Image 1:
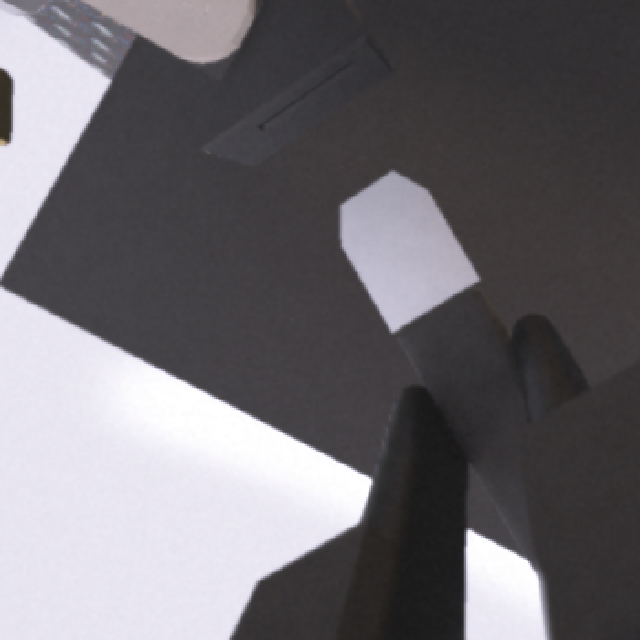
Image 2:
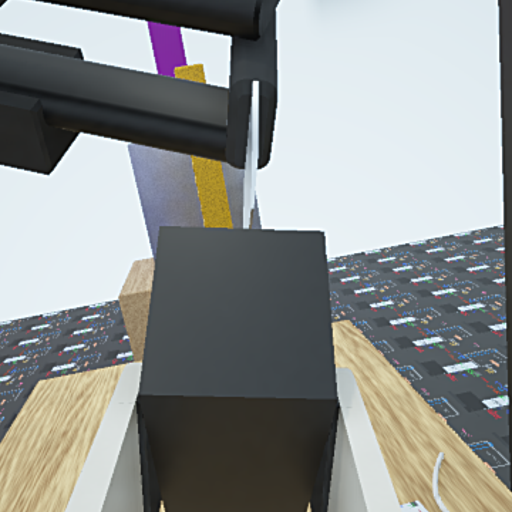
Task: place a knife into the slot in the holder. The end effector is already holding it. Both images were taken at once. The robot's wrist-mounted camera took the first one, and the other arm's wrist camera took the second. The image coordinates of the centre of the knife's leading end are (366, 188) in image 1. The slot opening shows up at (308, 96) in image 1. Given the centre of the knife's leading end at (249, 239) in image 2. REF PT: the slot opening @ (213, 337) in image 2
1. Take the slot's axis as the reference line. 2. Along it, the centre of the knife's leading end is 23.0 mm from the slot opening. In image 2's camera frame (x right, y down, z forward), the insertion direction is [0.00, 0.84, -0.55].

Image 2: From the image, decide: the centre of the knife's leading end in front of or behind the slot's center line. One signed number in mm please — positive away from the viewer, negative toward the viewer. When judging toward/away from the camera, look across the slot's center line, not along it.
-1

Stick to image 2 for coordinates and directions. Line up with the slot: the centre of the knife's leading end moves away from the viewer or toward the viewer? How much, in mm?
away, 1 mm

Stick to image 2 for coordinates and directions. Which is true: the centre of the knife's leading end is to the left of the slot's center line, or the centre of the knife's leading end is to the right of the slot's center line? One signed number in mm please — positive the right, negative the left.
6

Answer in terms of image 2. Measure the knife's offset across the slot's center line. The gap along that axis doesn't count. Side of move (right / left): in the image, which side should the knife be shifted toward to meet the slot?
Left

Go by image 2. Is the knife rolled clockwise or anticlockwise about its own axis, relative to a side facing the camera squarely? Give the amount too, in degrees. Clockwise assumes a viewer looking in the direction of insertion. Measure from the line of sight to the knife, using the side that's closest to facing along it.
anticlockwise, 3.9°

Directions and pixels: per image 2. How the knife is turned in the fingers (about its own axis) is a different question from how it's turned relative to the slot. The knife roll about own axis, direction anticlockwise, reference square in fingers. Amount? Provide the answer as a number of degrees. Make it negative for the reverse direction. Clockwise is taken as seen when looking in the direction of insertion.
3.0

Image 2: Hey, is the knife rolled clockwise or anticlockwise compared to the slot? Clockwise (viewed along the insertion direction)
anticlockwise
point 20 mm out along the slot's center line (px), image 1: (353, 172)
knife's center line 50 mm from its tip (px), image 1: (477, 376)
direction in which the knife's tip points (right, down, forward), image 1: [-0.51, -0.86, 0.04]
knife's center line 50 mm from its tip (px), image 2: (251, 83)
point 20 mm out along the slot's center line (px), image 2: (218, 251)
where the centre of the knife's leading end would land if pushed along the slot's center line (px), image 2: (247, 337)
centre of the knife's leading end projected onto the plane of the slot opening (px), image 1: (316, 104)

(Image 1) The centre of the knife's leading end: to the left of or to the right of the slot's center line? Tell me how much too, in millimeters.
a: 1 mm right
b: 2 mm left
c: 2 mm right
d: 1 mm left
a
